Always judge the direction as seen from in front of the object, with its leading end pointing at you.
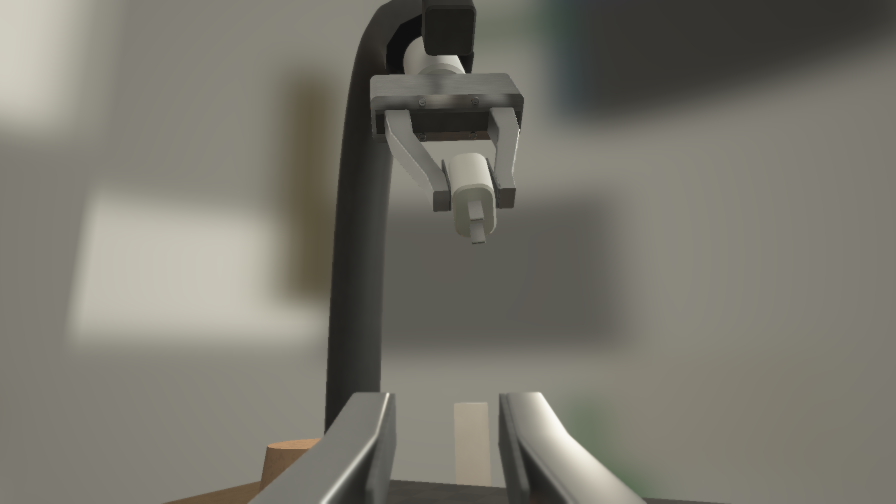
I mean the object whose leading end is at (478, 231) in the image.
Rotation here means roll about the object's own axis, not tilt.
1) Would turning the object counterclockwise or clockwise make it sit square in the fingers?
clockwise
